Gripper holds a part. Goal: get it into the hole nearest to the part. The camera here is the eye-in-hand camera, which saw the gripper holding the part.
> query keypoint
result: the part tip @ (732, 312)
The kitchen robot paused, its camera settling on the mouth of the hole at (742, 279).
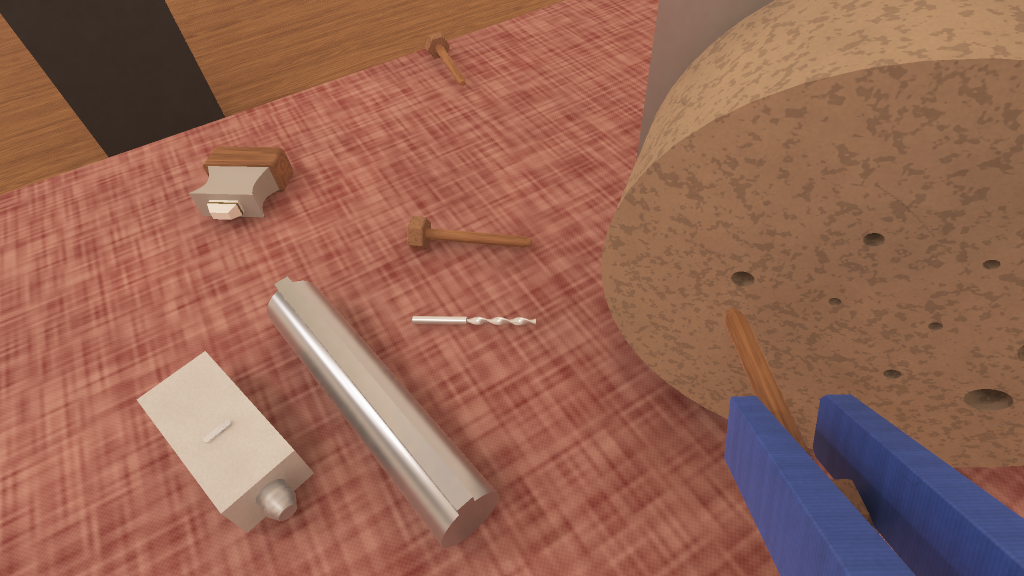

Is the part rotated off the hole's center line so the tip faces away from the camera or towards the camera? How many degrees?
away, 8°

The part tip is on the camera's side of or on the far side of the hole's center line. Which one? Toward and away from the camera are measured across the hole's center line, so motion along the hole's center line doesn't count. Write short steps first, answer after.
Tip at (732, 312), hole at (742, 279)
Gap along the axis ≈ 8.6 mm
Pushed straight in, it lands at (737, 286)
Its miss has a component of 8.0 px away from the camera
Scale that way ≈ 2.81 px/mm
Offset = 8.0 / 2.81 = 2.8 mm
Answer: far side

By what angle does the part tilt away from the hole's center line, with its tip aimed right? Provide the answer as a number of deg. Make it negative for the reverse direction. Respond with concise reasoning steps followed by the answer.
Tip at (732, 312)
30 mm back along its center line: (779, 419)
If it were straight, that would be at (709, 423)
The difference has a component of 66.9 px right
At about 5.51 px/mm, that's 66.9 / 5.51 = 12.1 mm
Its back end leans asin(12.1 / 30) = 24° that way, so its tip points left
Answer: -24
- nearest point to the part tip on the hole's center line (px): (737, 305)
